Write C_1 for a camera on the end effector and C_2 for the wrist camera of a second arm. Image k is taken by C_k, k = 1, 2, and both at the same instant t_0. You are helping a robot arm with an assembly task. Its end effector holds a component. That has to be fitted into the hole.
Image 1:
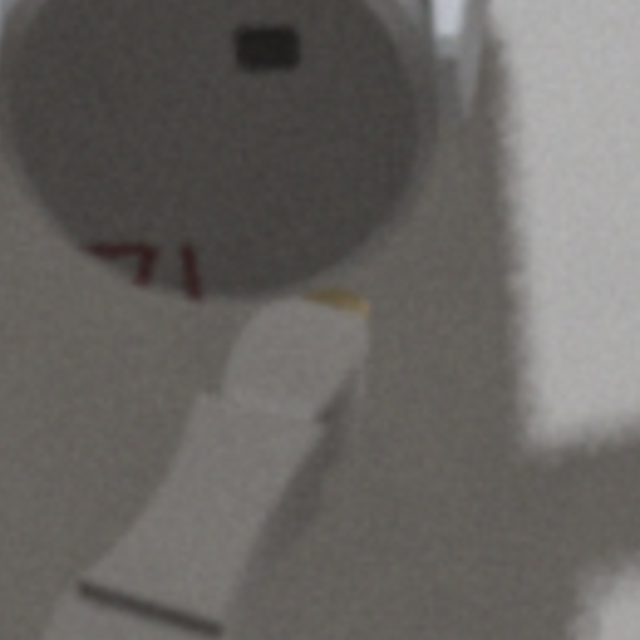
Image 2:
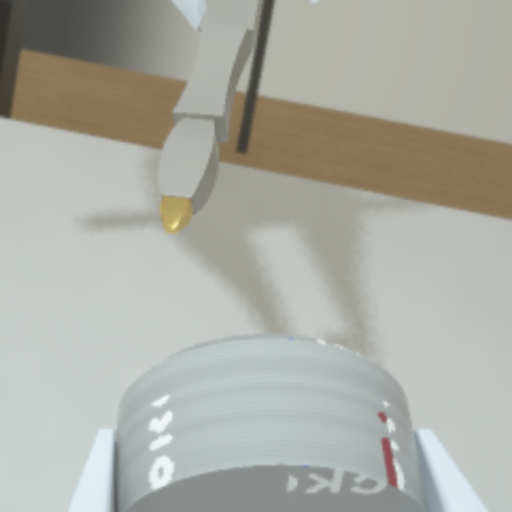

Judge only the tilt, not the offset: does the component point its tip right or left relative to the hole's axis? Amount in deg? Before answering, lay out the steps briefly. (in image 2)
Tip at (170, 230)
30 mm back along its center line: (213, 82)
If it were straight, that would be at (168, 82)
The difference has a component of 45.3 px right
At about 6.06 px/mm, that's 45.3 / 6.06 = 7.5 mm
Its tail end leans asin(7.5 / 30) = 14° that way, so its tip points left
Answer: Left, 14 deg
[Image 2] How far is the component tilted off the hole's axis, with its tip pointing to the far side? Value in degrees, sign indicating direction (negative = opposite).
1
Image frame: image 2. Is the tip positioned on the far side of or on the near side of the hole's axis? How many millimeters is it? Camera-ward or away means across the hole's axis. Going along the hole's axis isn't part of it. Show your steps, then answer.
Image 2: tip at (170, 230), hole at (220, 382)
Image 1: tip at (346, 299), hole at (266, 49)
Let g be the gap along the axis, d the offset away from image 2's camera, and s the offset to the right in image 2
s ≈ -5.9 mm
In image 2 it looks 20.7 mm out along the axis: 0.87 g - 0.49 d - 0.01 s = 20.7
In image 1 it looks 16.2 mm out along the axis: 0.42 g + 0.89 d + 0.15 s = 16.2
Solving: g = 27.3 mm, d = 6.3 mm
Answer: Far side, 6.3 mm
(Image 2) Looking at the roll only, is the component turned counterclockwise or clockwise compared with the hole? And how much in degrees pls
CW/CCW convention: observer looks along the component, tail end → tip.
Clockwise, 9 deg
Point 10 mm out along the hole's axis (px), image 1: (261, 105)
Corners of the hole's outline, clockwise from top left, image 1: (232, 29), (295, 26), (301, 69), (238, 73)
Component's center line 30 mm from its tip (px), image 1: (208, 542)
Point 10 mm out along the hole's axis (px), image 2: (216, 309)
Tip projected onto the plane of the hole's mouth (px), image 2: (172, 409)
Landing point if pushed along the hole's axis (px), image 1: (350, 121)
